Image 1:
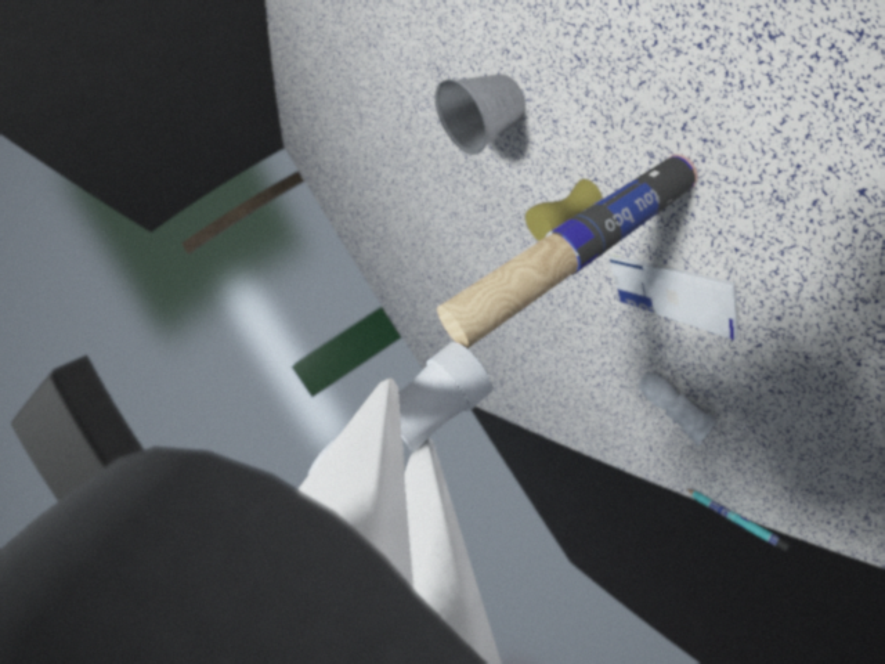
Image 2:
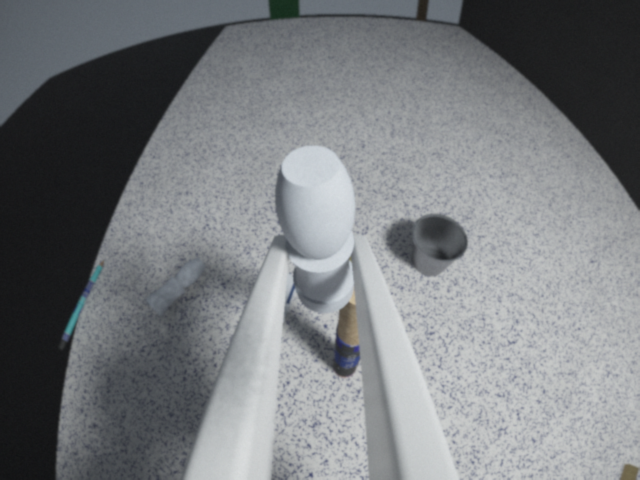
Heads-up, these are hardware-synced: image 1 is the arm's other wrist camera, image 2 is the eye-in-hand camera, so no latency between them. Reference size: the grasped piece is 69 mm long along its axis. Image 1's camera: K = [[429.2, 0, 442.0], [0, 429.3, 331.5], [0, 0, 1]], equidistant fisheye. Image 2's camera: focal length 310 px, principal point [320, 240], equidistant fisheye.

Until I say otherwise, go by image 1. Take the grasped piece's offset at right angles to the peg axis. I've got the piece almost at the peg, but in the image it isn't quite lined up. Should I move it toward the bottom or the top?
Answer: top
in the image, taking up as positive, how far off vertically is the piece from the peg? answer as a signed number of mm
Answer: -15.5 mm
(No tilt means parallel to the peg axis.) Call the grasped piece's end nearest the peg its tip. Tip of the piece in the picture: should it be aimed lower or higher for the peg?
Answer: lower
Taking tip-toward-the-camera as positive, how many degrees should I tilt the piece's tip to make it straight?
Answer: 4.2 degrees
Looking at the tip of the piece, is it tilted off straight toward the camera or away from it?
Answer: Away
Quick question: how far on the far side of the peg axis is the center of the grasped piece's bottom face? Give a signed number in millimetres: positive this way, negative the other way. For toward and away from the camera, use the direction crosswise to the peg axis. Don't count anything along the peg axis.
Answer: 3.6
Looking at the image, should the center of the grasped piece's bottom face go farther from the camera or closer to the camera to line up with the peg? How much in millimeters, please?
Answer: 3.6 mm closer
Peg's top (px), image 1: [452, 328]
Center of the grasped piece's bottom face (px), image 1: [471, 367]
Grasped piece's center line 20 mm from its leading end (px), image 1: [429, 401]
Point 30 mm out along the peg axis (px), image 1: [383, 375]
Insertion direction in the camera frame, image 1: [0.81, -0.55, 0.23]
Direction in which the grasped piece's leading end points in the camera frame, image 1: [0.76, -0.58, 0.31]
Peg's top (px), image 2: [363, 286]
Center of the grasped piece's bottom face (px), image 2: [324, 286]
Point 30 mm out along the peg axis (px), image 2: [371, 244]
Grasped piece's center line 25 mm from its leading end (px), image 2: [321, 257]
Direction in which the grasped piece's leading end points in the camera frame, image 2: [0.06, 0.52, 0.85]
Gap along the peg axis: 1.9 mm
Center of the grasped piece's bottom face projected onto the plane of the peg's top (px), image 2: [324, 288]
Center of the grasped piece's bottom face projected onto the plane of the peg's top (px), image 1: [475, 364]
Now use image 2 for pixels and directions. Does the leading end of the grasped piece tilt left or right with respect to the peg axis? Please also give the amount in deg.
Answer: 1.6° right
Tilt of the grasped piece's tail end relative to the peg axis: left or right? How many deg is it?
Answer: 1.6° left
